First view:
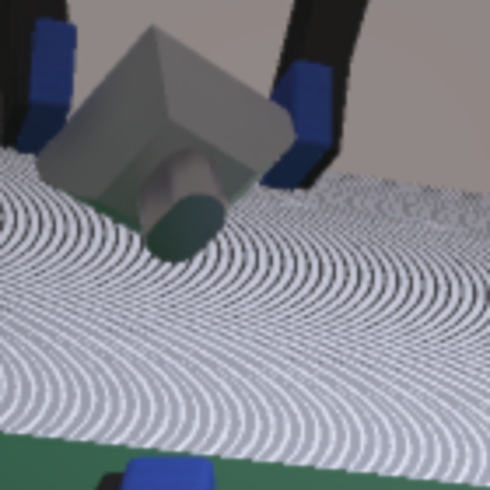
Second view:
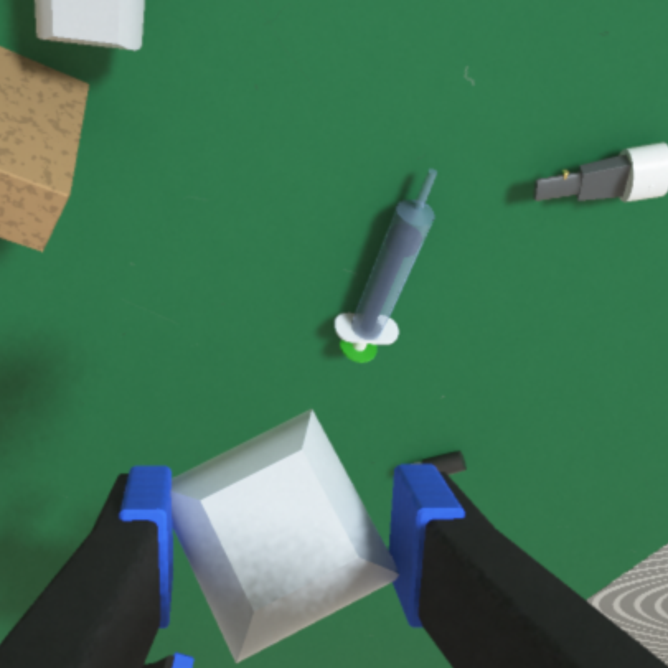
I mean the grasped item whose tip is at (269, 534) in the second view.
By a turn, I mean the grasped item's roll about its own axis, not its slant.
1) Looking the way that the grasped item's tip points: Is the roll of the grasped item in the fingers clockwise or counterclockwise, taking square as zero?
Counterclockwise

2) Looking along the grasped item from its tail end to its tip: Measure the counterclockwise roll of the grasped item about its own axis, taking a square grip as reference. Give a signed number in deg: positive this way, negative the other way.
+26

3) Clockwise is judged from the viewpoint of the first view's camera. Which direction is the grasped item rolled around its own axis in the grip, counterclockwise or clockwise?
Clockwise

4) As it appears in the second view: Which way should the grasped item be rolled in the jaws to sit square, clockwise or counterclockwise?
Clockwise
